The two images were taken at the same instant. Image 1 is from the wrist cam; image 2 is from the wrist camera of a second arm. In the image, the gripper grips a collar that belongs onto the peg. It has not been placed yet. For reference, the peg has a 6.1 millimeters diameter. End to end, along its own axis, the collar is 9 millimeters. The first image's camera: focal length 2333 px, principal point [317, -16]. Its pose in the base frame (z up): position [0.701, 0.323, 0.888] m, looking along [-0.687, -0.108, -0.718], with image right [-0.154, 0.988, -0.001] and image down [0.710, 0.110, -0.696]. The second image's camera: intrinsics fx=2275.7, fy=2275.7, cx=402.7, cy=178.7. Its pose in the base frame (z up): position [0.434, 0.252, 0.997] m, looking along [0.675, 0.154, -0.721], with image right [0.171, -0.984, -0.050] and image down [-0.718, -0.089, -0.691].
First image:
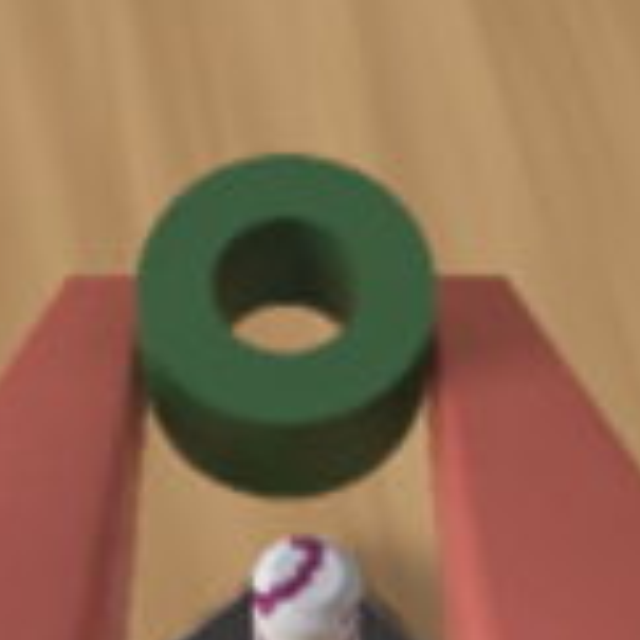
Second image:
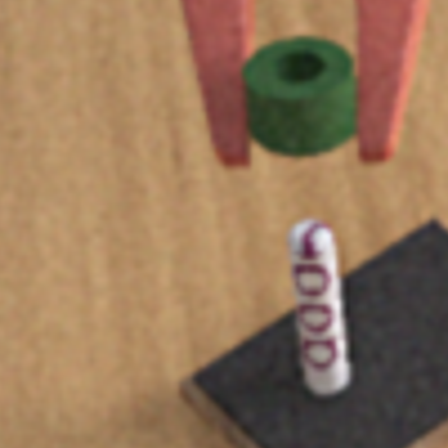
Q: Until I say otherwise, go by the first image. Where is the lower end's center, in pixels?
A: [286, 369]
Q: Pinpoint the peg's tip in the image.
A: [307, 573]
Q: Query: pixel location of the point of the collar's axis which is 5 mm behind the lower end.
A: [286, 324]
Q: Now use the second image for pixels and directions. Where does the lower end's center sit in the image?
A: [304, 126]
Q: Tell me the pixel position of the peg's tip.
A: [309, 231]
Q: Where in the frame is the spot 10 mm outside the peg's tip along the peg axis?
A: [303, 180]
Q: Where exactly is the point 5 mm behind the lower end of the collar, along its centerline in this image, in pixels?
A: [301, 94]
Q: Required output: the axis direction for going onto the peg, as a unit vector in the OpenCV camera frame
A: [0.05, 0.69, 0.72]
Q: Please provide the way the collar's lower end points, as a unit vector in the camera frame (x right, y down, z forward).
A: [0.06, 0.80, 0.60]
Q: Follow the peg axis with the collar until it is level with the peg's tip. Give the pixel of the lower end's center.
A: [316, 231]
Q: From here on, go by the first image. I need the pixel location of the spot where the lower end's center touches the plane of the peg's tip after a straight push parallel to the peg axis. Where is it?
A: [289, 574]
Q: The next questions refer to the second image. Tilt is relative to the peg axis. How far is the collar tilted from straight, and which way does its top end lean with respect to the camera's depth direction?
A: 9 degrees, top end away from the camera
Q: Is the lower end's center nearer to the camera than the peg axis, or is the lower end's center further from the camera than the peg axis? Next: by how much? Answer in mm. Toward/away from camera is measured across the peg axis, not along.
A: 0.1 mm nearer
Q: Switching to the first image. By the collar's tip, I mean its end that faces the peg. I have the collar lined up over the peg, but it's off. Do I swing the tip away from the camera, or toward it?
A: Toward the camera.
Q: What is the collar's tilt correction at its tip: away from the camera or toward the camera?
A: The tip needs 9° toward the camera.
